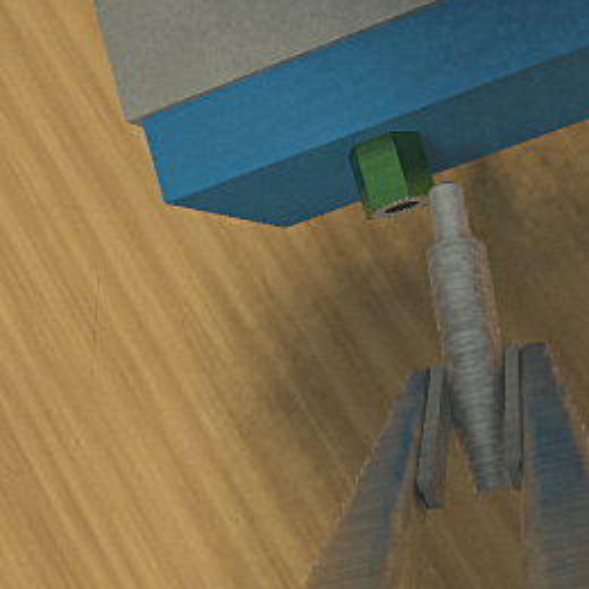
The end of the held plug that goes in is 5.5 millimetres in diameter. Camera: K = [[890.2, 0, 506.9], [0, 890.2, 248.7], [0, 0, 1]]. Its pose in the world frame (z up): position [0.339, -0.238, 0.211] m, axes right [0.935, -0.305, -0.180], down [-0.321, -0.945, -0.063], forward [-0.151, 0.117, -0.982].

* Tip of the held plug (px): (445,187)
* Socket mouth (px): (401,206)
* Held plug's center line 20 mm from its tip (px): (465,306)
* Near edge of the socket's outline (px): (400,203)
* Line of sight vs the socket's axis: 79°
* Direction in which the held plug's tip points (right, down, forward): [-0.18, -0.89, 0.42]
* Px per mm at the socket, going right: 6.1
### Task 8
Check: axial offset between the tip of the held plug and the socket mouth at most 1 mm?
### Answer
Yes
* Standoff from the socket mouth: 0.8 mm
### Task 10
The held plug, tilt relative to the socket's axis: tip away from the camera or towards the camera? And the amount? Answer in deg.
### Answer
18° away
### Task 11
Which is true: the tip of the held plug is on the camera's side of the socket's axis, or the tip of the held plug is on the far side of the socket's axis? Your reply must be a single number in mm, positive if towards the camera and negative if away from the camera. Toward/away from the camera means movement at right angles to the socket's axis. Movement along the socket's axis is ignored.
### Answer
8.4
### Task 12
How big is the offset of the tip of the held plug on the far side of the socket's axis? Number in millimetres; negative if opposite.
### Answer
-8.4
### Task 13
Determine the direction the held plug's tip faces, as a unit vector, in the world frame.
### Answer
[0.06, 0.95, -0.32]
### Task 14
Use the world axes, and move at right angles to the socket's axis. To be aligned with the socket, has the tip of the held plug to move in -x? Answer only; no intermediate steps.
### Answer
Yes
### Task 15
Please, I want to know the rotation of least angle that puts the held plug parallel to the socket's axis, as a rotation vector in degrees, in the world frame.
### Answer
[19, 0, 3]
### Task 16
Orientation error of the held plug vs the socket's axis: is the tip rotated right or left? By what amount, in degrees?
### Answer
7° right
